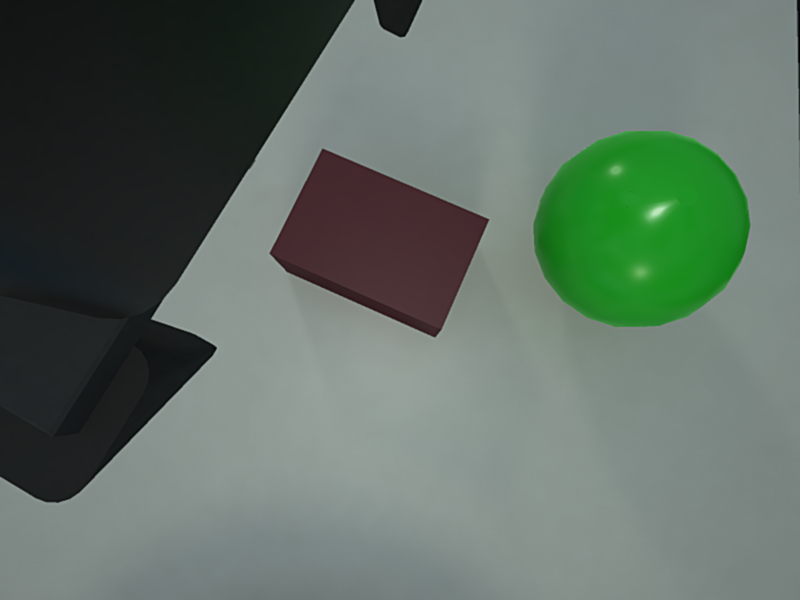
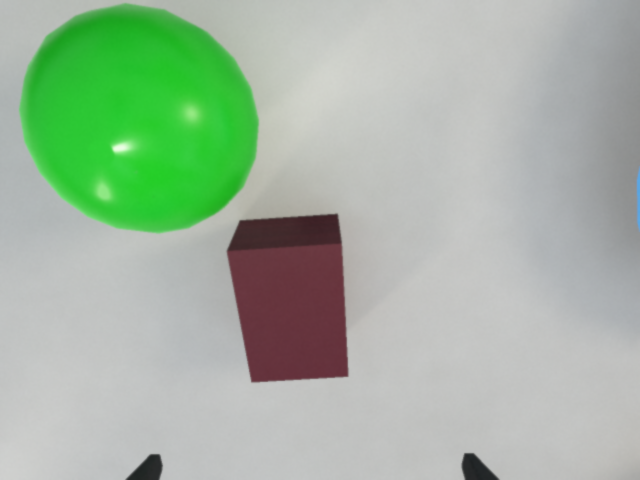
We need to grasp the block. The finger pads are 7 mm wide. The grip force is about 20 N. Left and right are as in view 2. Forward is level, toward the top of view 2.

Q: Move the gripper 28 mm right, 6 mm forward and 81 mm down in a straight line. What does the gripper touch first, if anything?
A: The block
